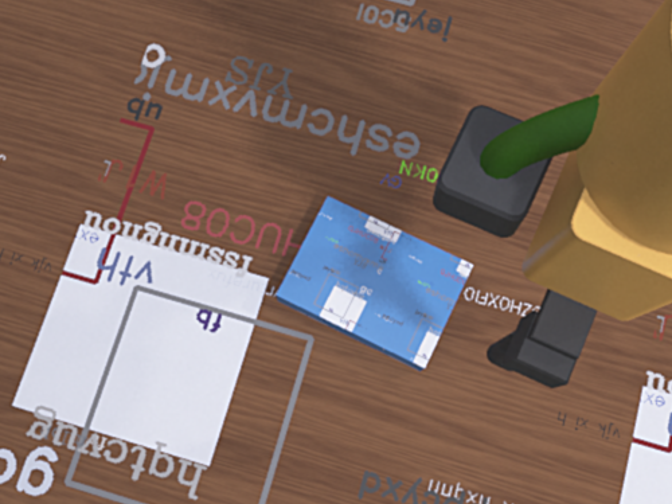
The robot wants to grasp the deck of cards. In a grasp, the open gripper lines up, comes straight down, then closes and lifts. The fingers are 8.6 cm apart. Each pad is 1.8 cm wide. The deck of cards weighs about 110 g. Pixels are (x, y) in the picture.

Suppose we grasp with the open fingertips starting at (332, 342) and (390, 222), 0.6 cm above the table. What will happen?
It's held firmly, and lifts cleanly.
